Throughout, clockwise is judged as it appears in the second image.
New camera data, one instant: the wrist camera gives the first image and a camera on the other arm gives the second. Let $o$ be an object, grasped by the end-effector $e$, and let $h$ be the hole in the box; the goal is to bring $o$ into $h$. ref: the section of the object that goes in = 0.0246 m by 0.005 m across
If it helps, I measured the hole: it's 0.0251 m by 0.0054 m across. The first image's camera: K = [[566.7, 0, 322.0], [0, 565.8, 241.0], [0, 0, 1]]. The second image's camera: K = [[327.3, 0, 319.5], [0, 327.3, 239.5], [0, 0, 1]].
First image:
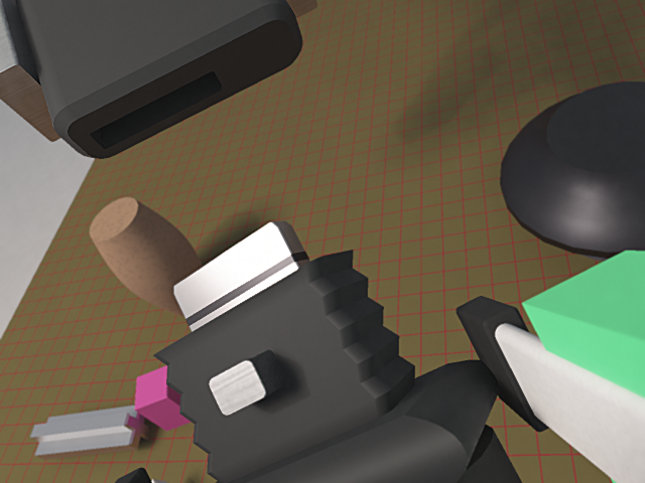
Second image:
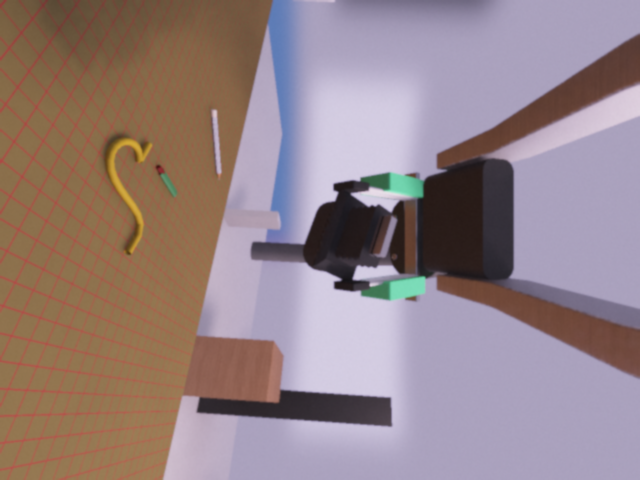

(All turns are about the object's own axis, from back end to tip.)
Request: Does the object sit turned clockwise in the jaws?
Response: Yes
